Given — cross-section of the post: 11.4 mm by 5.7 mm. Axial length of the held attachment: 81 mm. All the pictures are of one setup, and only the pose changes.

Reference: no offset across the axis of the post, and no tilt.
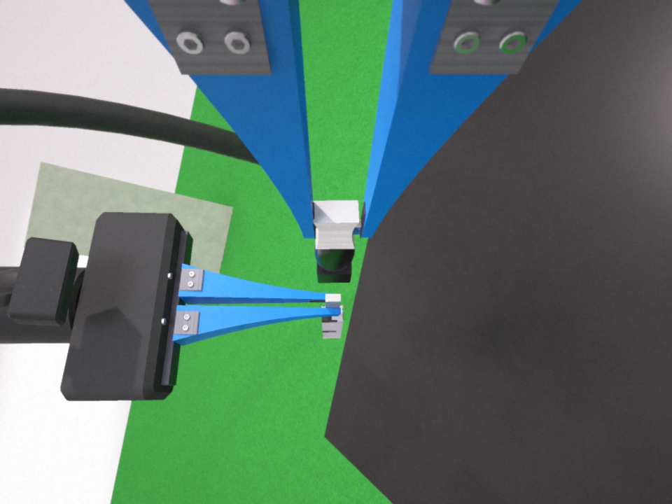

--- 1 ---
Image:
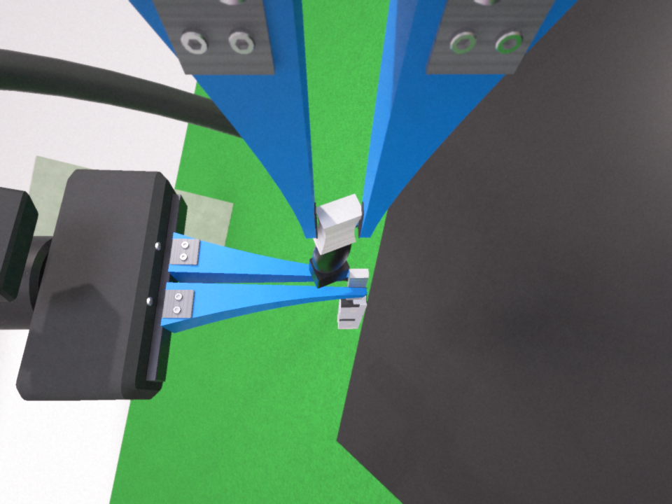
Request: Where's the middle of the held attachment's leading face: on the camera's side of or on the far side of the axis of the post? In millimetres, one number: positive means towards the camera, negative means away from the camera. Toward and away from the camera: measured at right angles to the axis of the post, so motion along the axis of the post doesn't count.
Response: +3.0

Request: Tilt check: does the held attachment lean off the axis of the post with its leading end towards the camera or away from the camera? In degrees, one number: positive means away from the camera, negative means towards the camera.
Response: -1

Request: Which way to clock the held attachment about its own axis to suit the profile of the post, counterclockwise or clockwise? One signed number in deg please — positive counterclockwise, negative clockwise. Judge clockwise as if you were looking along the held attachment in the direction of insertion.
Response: -23

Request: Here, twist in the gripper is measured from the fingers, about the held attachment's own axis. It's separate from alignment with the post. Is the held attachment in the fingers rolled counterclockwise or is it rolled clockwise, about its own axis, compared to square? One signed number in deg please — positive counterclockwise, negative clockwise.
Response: +23

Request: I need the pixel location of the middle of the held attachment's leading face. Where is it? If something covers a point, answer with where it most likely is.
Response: x=327, y=273

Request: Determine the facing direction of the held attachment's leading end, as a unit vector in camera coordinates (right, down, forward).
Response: [-0.08, 0.37, 0.93]

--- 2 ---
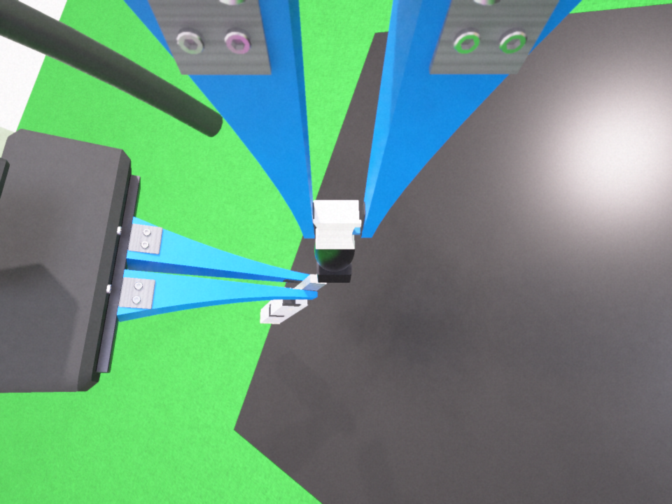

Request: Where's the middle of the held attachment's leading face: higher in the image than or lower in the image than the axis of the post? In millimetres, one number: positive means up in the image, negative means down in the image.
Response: -3.4

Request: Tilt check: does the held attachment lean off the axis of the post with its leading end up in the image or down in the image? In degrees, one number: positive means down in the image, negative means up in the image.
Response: +2

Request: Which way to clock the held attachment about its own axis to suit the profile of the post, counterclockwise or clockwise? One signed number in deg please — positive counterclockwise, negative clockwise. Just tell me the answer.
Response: +1

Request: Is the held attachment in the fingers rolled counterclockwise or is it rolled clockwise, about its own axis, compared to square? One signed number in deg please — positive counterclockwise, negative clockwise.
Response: -1

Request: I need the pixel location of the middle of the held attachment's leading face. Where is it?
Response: x=333, y=271

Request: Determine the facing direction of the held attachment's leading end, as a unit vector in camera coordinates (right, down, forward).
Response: [-0.02, 0.35, 0.93]

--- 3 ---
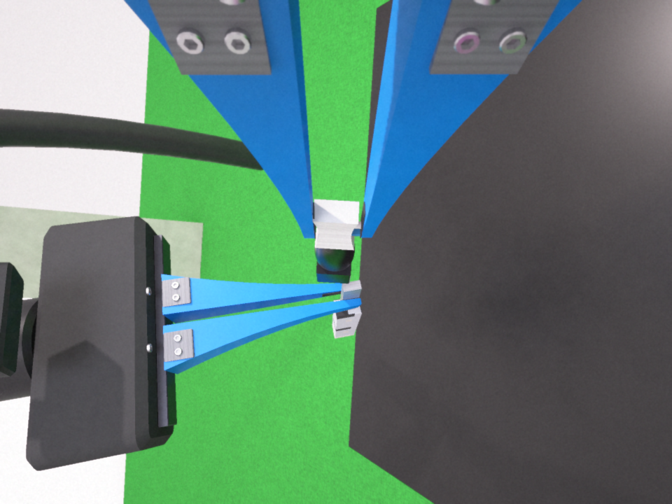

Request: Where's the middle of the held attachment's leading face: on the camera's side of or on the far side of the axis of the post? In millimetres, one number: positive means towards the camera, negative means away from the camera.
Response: -4.1

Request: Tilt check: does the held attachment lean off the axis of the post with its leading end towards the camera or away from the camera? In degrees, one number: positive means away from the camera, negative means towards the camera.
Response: 0

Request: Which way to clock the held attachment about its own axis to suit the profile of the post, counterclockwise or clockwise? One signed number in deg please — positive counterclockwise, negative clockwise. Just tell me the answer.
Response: +14

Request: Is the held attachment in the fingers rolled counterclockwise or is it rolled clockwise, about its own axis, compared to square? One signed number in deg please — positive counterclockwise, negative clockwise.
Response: -4

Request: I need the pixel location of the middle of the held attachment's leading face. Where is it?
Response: x=333, y=271

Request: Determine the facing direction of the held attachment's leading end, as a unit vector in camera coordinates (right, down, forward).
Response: [-0.02, 0.35, 0.93]

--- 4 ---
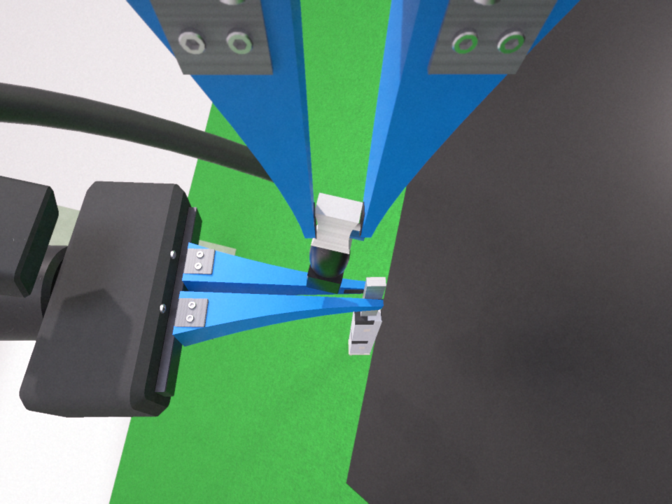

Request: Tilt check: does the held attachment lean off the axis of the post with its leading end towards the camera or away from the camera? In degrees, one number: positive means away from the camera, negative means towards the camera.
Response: +1

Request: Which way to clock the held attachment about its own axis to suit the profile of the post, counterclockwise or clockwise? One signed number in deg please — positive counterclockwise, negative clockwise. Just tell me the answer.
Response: +13

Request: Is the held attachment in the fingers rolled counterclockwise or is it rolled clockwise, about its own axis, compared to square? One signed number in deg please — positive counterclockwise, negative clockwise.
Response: -13

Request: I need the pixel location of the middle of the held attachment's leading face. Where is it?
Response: x=324, y=280

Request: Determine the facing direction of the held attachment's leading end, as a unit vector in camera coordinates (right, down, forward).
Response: [-0.10, 0.44, 0.89]

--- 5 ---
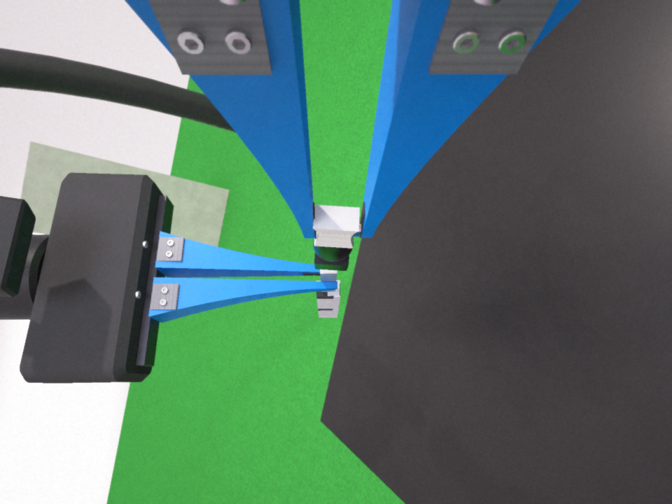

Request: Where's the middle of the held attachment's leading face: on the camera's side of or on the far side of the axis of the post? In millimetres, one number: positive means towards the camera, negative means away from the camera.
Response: +1.1

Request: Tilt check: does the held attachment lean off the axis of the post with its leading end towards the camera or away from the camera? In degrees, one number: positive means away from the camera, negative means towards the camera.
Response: +6

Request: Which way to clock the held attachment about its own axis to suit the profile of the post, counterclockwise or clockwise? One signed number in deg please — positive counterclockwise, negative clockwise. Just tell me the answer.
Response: +4

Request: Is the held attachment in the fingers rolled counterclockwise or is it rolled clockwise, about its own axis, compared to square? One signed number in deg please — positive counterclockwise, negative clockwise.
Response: -4

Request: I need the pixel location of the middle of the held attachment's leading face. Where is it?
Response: x=331, y=259

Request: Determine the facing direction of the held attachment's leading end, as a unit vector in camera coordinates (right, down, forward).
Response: [-0.04, 0.23, 0.97]
